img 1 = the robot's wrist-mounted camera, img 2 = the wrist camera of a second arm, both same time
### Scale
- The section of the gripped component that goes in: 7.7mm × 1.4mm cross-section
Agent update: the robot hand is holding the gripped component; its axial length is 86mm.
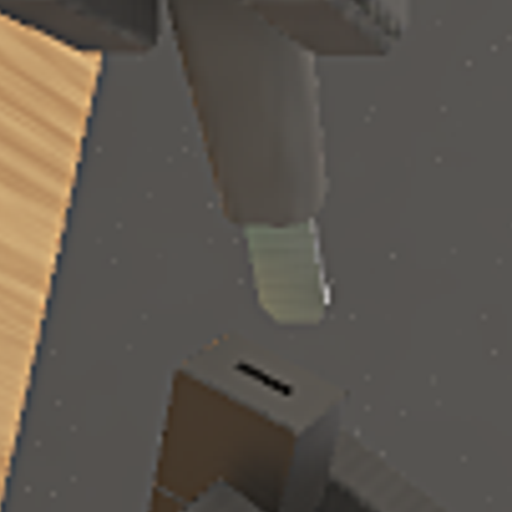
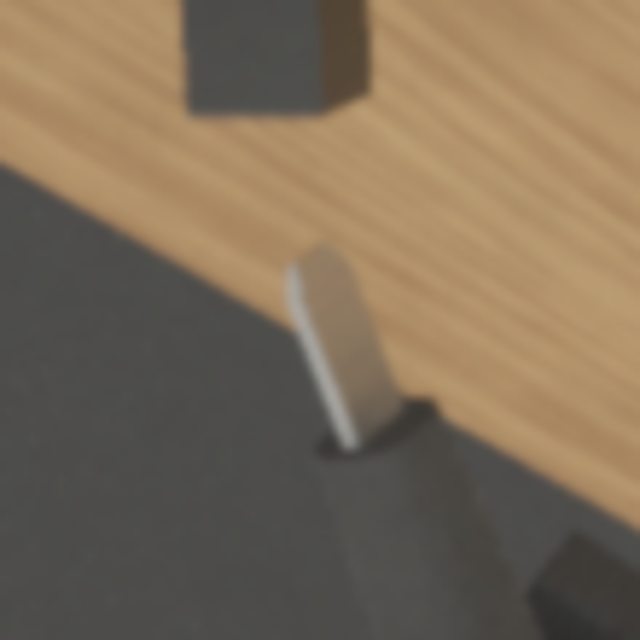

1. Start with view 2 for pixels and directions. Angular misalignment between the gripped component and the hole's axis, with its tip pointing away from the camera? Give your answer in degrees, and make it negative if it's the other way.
-8
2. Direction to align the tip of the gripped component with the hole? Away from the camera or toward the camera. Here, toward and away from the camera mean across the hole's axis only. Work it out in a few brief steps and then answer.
View 2: tip at (308, 253), hole at (284, 107)
View 1: tip at (297, 319), hole at (264, 378)
Let g be the gap along the axis, d the offset away from view 2's camera, and s the offset to the right in view 2
s ≈ 1.5 mm
In view 2 it looks 12.8 mm out along the axis: 0.99 g - 0.11 d = 12.8
In view 1 it looks 2.3 mm across the axis (right is positive): -0.73 d - 0.69 s = 2.3
Solving: g = 12.4 mm, d = -4.6 mm
=> Away
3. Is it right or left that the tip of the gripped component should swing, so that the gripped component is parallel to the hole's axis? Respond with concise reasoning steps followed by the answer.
Tip at (308, 253)
30 mm back along its center line: (420, 539)
If it were straight, that would be at (322, 580)
The difference has a component of 100.9 px right
At about 11.14 px/mm, that's 100.9 / 11.14 = 9.1 mm
Its back end leans asin(9.1 / 30) = 18° that way, so its tip points left
=> Right
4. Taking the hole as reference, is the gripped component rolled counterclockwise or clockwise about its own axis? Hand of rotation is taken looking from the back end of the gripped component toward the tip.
Counterclockwise
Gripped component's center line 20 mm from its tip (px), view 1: (272, 181)
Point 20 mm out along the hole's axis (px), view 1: (294, 243)
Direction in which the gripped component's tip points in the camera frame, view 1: [0.03, 0.78, 0.63]
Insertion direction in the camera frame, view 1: [-0.27, 0.82, 0.50]
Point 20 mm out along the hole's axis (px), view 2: (294, 327)
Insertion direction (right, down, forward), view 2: [0.00, -0.99, -0.17]
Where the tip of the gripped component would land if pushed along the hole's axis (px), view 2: (301, 112)
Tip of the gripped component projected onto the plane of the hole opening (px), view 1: (278, 402)
